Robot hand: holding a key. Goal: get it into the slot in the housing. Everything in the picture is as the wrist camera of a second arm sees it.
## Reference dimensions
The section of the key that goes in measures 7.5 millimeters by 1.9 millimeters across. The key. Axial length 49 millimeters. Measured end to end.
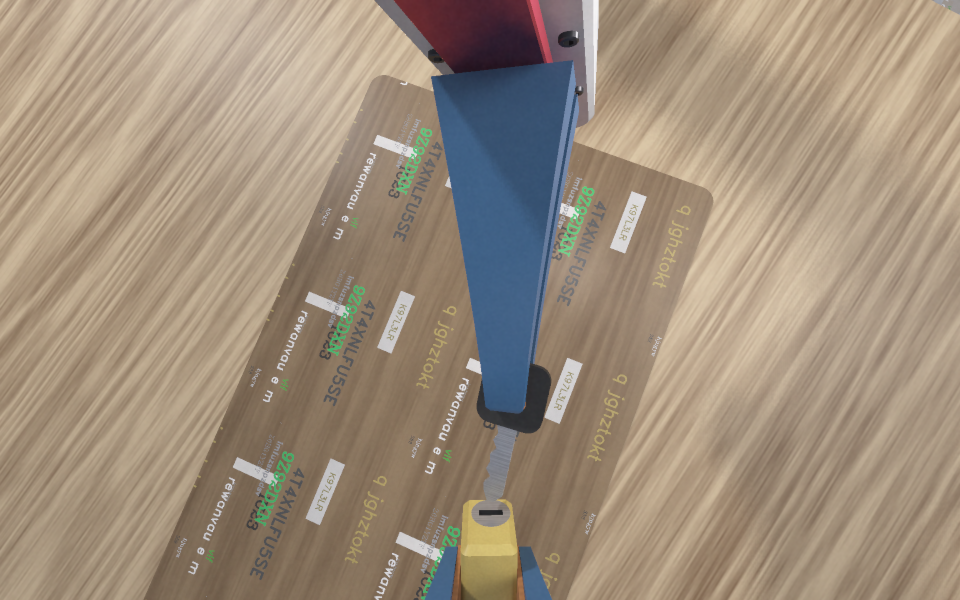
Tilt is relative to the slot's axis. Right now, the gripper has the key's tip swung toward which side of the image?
Left

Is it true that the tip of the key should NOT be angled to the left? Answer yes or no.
yes

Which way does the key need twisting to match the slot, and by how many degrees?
Counterclockwise, 16.7°

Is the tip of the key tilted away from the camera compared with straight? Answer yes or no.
no

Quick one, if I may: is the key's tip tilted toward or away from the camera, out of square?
Toward
